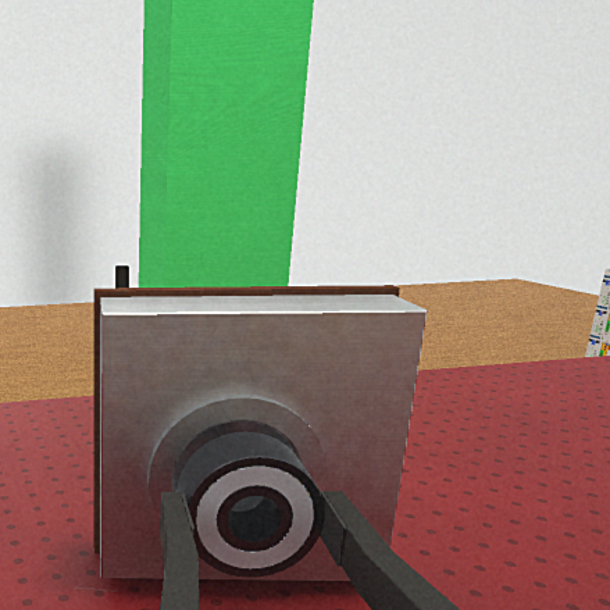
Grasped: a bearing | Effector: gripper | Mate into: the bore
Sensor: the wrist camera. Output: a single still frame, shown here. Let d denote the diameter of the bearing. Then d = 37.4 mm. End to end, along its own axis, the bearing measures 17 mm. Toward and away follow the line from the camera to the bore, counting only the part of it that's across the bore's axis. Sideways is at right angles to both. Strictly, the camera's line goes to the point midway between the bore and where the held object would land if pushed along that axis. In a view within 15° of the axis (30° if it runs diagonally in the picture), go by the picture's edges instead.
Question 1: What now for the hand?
It's lined up and straight, so guide it straight in.
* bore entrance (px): (237, 480)
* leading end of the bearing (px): (241, 490)
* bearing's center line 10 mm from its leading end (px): (249, 507)
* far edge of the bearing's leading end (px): (264, 540)
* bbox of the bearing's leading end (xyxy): [177, 432, 305, 545]
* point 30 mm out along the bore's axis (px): (261, 533)
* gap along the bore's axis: 6.4 mm
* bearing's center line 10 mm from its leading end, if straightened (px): (249, 507)
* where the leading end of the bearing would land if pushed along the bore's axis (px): (236, 480)
